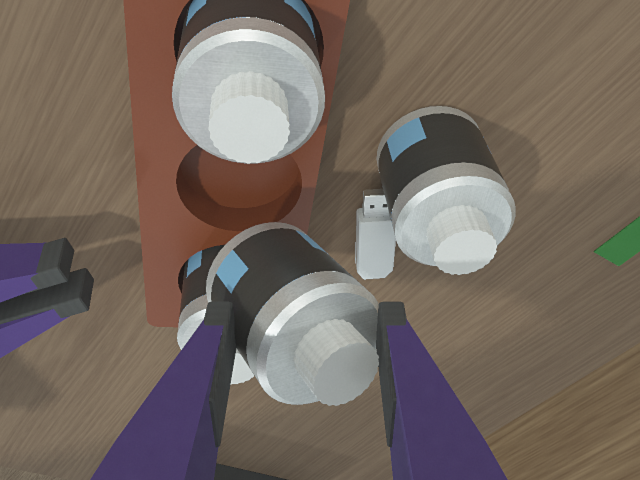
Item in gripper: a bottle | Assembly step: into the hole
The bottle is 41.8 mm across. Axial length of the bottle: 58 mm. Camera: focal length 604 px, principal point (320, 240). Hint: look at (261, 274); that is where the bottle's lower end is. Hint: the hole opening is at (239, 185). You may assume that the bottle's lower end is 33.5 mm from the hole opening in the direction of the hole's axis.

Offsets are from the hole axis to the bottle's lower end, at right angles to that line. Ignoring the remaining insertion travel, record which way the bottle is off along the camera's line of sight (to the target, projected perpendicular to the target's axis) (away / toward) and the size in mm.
Away, 12.6 mm
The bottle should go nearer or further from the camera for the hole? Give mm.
Nearer, 12.6 mm.
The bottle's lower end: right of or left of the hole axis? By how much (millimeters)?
right, 7.9 mm
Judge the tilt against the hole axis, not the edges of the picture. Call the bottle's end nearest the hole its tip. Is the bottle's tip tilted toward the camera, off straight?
No.
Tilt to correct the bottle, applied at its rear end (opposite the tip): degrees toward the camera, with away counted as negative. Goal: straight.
-16°
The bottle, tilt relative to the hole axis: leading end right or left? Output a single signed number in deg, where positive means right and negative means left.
-23
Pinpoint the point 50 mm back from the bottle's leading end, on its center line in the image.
(332, 357)
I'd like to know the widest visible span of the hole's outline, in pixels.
126 px
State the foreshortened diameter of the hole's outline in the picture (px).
97 px
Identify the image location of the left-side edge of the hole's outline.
(176, 185)
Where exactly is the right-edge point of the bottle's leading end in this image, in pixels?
(309, 264)
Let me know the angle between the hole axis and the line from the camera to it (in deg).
39°
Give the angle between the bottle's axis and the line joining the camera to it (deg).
38°
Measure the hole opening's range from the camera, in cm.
22.7 cm
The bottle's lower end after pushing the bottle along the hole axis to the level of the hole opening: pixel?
(260, 211)
